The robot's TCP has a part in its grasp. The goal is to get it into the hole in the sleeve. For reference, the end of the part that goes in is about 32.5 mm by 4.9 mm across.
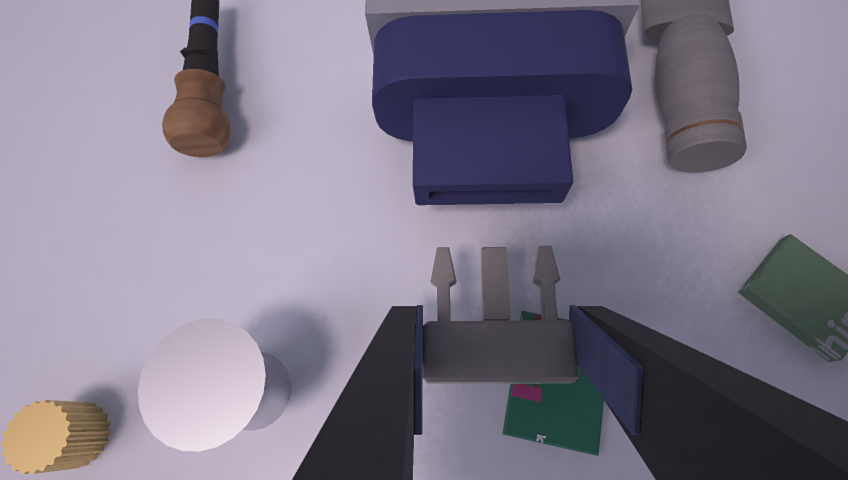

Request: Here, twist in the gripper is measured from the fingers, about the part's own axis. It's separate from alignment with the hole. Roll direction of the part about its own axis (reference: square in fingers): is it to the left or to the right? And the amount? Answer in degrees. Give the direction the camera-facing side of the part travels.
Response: Left, 3 degrees
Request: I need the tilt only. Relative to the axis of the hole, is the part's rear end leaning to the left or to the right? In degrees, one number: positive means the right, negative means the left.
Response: 0
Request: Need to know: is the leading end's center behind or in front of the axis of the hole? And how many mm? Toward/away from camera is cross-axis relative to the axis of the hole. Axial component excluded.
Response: 0 mm
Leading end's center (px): (493, 249)
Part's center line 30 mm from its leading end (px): (498, 367)
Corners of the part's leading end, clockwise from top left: (436, 247), (551, 245), (548, 251), (437, 253)
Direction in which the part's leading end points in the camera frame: [0.00, -0.94, 0.34]
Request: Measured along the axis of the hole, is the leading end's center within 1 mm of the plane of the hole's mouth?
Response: No
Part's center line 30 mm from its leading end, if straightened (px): (498, 367)
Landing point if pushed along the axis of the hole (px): (490, 195)
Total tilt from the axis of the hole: 1 degree
